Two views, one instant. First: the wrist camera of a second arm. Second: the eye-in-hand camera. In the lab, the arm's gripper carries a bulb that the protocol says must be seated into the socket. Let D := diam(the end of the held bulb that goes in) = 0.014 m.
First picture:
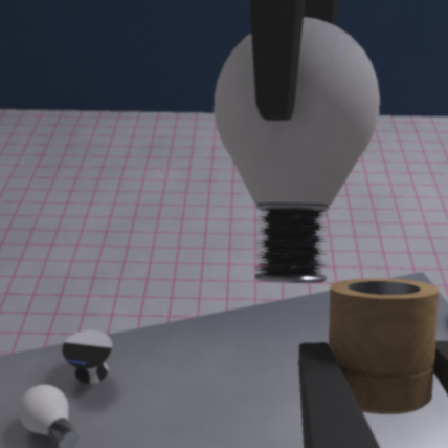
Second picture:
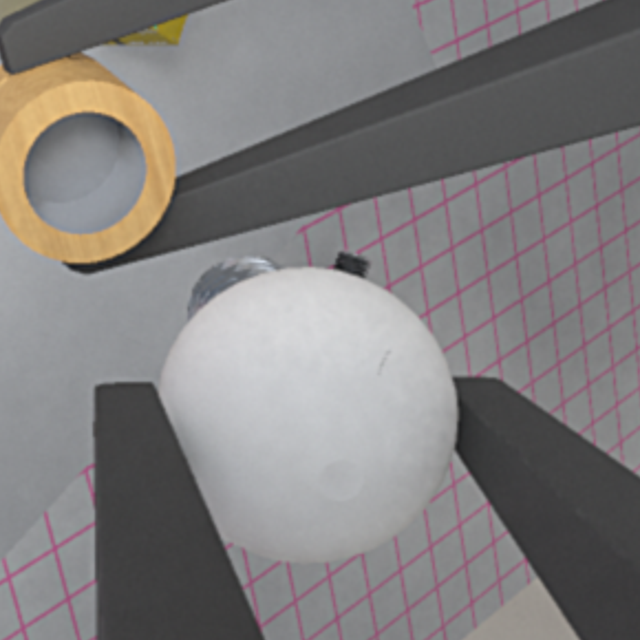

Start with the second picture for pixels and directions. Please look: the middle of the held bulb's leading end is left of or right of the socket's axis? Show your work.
Leading end at (242, 307), socket at (85, 173)
Gap along the axis ≈ 4.2 mm
Pushed straight in, it lands at (231, 296)
Its miss has a component of 152.0 px right
Scale that way ≈ 8.09 px/mm
Offset = 152.0 / 8.09 = 18.8 mm
Final answer: Right
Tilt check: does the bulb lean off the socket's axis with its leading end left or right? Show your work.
Leading end at (242, 307)
30 mm back along its center line: (300, 408)
If it were straight, that would be at (332, 407)
The difference has a component of 31.7 px left
At about 9.46 px/mm, that's 31.7 / 9.46 = 3.4 mm
Its back end leans asin(3.4 / 30) = 7° that way, so its leading end points right
Final answer: Right
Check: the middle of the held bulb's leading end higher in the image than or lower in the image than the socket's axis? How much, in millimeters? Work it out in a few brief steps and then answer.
Leading end at (242, 307), socket at (85, 173)
Gap along the axis ≈ 4.2 mm
Pushed straight in, it lands at (231, 296)
Its miss has a component of 129.4 px down in the image
Scale that way ≈ 7.96 px/mm
Offset = 129.4 / 7.96 = 16.3 mm
Final answer: 16.3 mm lower
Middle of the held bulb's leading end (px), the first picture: (290, 280)
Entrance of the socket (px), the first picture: (383, 287)
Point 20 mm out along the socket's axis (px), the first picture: (388, 189)
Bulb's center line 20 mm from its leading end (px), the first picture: (293, 171)
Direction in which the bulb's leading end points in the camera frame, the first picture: [-0.02, 0.99, 0.12]
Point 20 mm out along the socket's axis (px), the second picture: (124, 221)
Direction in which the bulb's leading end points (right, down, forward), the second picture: [-0.04, -0.36, 0.93]
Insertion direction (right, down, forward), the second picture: [-0.15, -0.35, 0.92]
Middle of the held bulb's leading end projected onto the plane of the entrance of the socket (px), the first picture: (289, 302)
